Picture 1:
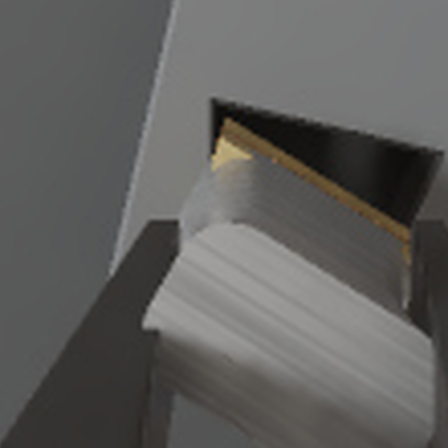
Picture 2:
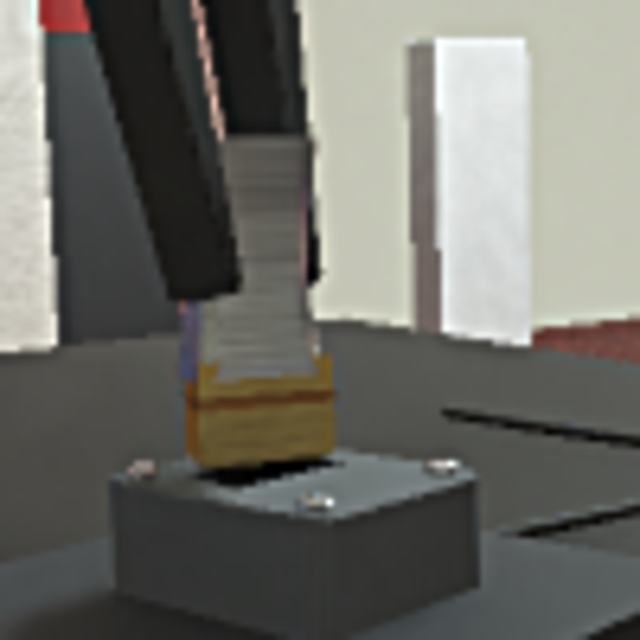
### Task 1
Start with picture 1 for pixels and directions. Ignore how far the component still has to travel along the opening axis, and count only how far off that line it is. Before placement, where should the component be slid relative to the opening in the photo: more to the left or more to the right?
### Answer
It should be slid more to the right.

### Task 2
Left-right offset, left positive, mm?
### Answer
2.5 mm

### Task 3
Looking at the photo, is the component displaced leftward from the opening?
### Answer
Yes

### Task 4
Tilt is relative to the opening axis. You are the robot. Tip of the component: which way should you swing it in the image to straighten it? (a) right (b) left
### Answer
b

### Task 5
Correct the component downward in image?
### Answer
No

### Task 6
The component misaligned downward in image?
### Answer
Yes

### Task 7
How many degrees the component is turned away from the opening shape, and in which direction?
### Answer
17.7° clockwise

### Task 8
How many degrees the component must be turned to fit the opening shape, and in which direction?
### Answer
17.7° counterclockwise

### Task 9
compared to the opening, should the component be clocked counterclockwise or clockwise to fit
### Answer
counterclockwise
